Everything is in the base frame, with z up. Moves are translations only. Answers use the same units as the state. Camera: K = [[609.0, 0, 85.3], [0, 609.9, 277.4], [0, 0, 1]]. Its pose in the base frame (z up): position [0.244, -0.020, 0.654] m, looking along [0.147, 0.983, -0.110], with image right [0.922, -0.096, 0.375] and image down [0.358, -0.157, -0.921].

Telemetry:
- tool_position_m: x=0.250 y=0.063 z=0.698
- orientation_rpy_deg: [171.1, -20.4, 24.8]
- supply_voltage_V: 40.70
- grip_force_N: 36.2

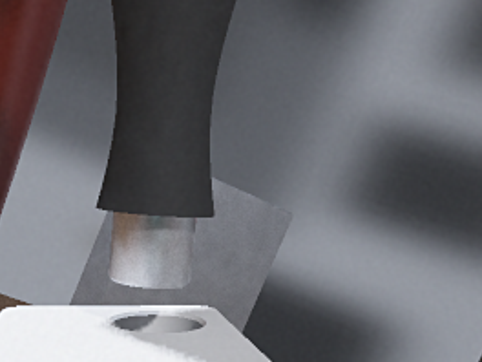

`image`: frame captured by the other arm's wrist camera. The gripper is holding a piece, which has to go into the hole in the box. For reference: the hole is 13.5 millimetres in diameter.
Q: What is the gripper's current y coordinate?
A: 0.063
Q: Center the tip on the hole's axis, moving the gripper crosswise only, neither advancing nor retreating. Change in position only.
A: x=0.001 y=0.001 z=0.001
